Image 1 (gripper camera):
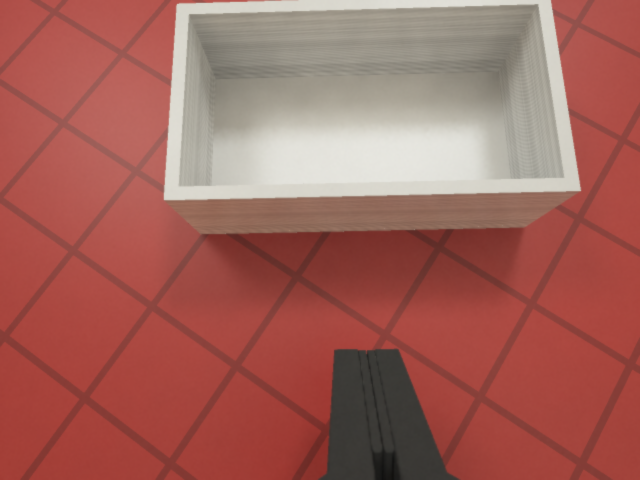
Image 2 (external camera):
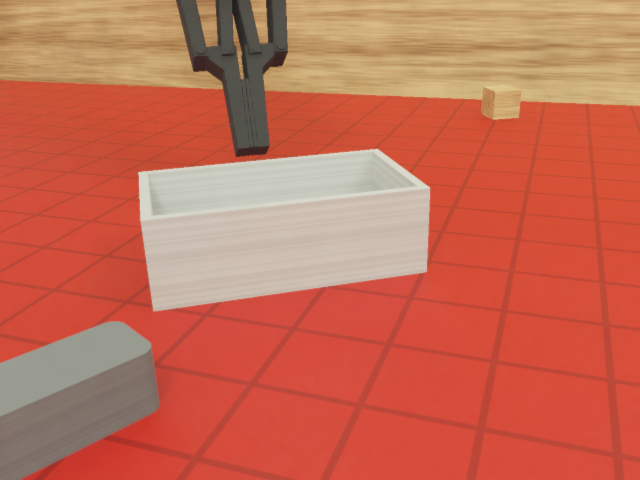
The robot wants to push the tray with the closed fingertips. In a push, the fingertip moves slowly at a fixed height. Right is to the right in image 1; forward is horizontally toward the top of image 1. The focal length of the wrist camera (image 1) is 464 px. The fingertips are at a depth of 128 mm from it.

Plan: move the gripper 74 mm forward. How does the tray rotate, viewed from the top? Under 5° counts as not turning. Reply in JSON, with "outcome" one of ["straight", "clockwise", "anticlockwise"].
{"outcome": "straight"}

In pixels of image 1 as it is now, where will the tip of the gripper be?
(361, 134)

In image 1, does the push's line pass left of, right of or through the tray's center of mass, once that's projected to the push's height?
Through it
